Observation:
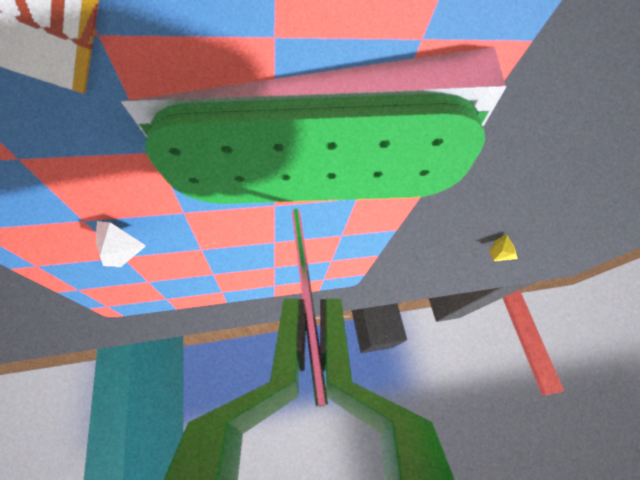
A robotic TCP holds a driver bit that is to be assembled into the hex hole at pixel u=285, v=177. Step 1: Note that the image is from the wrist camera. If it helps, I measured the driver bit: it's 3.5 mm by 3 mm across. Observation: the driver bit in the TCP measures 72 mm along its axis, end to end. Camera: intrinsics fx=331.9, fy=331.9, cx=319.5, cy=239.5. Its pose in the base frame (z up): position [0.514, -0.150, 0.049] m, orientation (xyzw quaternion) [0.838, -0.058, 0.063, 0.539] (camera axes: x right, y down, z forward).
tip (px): [295, 210]
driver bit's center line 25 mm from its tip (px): [302, 262]
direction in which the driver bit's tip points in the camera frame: [-0.14, -0.80, 0.59]
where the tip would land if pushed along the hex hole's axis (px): [295, 203]
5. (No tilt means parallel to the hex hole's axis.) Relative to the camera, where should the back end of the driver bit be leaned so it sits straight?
Away from the camera
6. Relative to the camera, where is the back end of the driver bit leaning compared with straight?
Toward the camera
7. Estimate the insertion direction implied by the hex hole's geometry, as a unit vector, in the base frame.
[0.15, 0.00, -0.99]
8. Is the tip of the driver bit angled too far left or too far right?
Too far left
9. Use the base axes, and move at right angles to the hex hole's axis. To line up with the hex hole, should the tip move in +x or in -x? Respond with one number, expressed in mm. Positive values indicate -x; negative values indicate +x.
2
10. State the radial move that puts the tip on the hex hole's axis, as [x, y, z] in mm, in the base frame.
[-2.0, 17.8, -0.3]
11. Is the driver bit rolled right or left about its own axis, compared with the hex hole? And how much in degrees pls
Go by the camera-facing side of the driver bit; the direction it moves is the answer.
Can't tell exactly from this view: probably between 27.0° left and 14.0° right. A closer look or another angle would help.
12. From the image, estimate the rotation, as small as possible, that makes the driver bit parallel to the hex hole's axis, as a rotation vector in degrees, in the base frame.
[12, -7, 2]
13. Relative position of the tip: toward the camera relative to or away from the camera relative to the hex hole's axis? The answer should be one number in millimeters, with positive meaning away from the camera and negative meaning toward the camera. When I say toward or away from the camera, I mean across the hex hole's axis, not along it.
17
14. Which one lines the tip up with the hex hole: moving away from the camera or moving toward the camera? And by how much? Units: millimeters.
17 mm toward
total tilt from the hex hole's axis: 14.0°
